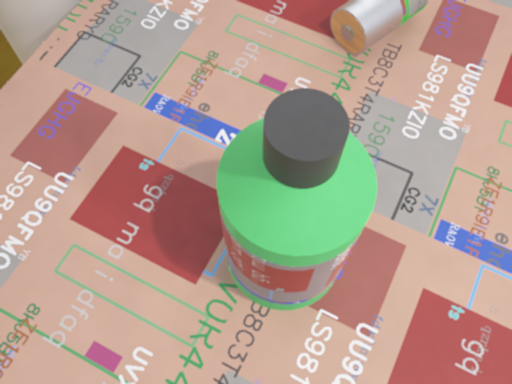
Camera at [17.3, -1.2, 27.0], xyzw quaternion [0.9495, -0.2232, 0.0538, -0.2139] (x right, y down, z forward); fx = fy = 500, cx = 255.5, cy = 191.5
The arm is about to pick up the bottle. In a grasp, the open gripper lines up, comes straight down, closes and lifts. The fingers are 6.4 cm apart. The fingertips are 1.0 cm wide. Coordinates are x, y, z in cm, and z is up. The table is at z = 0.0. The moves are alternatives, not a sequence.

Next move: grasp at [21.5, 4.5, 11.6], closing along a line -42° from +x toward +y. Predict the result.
It slips out as the fingers close.

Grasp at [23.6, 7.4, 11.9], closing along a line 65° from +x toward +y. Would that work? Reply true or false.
true

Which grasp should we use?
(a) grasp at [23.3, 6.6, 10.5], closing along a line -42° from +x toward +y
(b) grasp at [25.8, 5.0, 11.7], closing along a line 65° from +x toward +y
(a)
